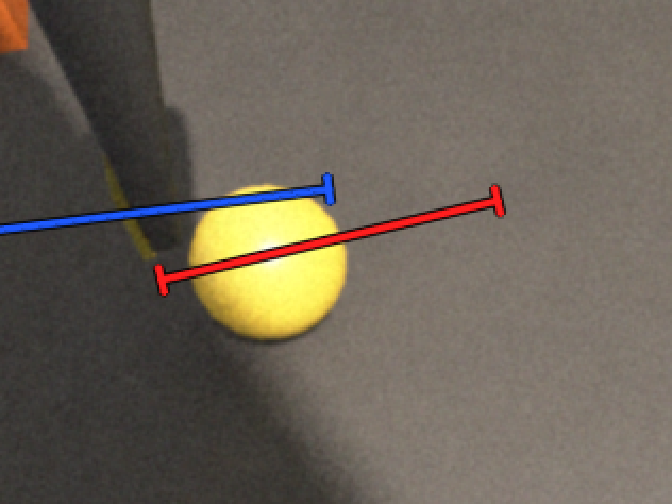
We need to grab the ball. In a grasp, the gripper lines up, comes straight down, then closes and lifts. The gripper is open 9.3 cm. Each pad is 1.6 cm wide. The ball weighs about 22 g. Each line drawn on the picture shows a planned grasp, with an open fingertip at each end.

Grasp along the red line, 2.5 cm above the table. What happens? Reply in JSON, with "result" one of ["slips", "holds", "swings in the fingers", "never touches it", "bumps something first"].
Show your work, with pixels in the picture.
Open fingertips: (161, 280) and (497, 200)
Way in: clear.
The fingers overlap it by 1.6 cm from their tips.
Width at the pads: 3.8 cm
Once gripped, the pads press on it about 10° from head-on.
Weight: about 22 g
Center of mass: (269, 263), 0.1 cm horizontally from the middle of where it's gripped
The pads can hold that.
Answer: {"result": "holds"}
